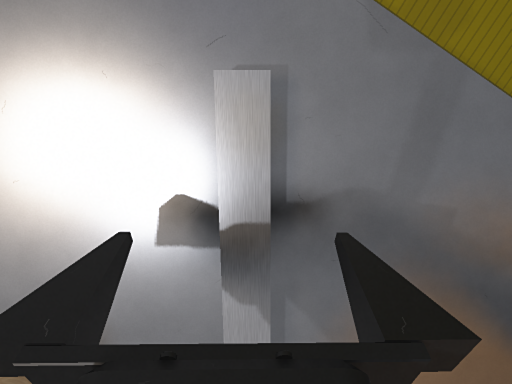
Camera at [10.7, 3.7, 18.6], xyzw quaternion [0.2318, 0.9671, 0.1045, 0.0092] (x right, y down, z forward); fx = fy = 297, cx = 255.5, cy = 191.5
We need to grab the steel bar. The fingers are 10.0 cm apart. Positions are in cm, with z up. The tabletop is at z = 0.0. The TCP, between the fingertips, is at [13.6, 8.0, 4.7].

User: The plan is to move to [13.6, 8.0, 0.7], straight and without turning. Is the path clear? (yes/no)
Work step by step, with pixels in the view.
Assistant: Path of the gripper's tip: [234, 236] to [237, 213]
Height above the table: 4.7 cm to 0.7 cm
Nothing is in the way.
Answer: yes

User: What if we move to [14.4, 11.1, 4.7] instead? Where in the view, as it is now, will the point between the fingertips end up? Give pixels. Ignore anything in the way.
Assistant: [247, 294]

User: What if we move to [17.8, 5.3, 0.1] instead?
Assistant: [158, 203]

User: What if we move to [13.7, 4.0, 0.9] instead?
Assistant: [204, 157]

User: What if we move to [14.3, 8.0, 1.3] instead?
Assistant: [225, 222]

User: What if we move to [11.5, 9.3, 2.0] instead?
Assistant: [278, 223]

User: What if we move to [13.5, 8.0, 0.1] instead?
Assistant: [238, 210]

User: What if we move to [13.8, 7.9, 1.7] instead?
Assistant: [233, 219]
